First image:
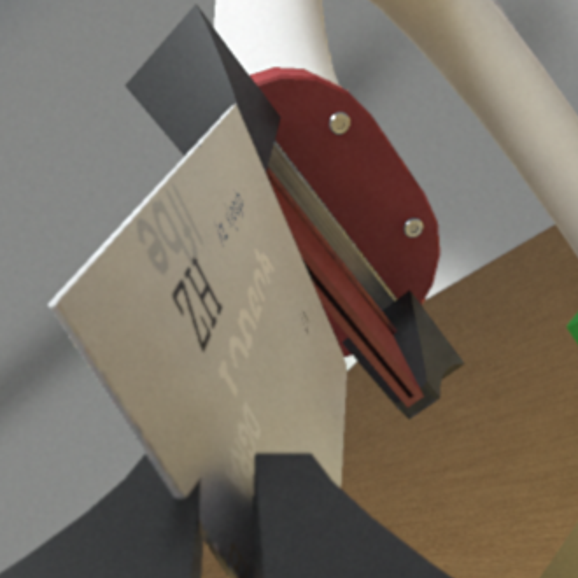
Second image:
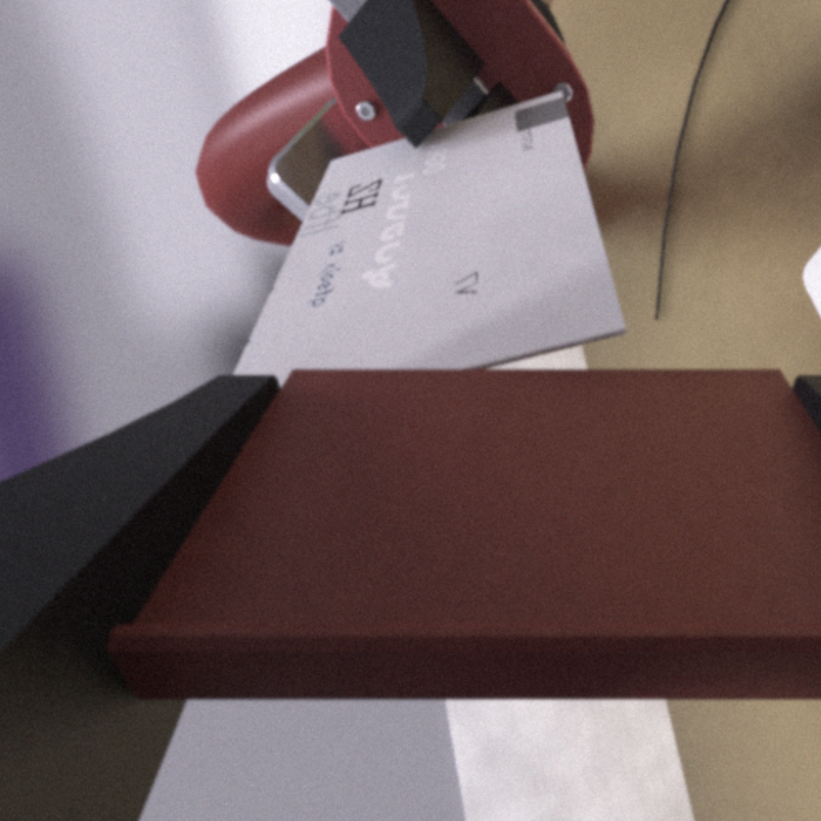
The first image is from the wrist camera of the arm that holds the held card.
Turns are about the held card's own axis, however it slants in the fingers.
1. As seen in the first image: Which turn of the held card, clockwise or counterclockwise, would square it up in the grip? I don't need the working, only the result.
Clockwise

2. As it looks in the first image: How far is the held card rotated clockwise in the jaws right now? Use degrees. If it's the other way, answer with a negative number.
-28

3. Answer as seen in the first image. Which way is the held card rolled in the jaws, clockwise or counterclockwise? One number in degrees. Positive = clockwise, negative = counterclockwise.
-28

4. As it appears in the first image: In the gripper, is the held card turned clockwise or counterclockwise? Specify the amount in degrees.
Counterclockwise, 28°
